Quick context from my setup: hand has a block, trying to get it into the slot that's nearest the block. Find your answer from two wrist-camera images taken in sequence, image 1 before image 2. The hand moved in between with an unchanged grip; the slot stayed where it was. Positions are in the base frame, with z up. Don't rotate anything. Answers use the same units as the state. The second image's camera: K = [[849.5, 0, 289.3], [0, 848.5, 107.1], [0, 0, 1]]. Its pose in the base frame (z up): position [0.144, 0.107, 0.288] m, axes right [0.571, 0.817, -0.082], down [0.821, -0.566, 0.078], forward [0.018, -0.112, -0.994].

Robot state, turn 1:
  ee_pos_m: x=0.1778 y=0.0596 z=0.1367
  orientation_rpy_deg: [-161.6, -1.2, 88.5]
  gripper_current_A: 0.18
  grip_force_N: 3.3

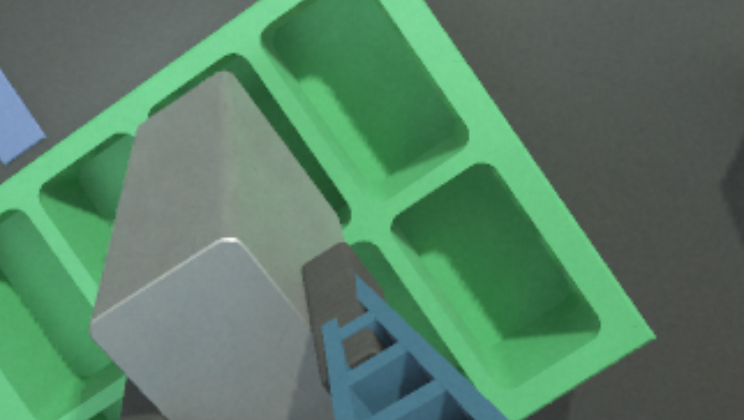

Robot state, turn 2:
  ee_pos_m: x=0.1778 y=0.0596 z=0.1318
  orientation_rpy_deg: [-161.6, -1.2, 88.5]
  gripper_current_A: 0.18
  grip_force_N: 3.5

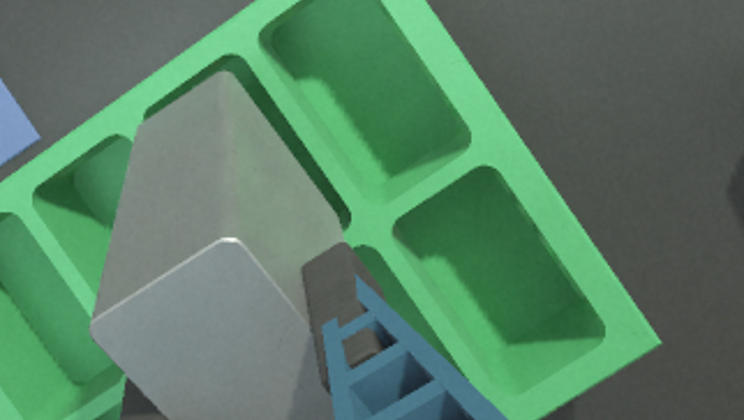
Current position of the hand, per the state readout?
x=0.1778 y=0.0596 z=0.1318

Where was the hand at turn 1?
x=0.1778 y=0.0596 z=0.1367

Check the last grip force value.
3.5 N

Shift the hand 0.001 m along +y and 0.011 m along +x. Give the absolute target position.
x=0.1888 y=0.0606 z=0.1318
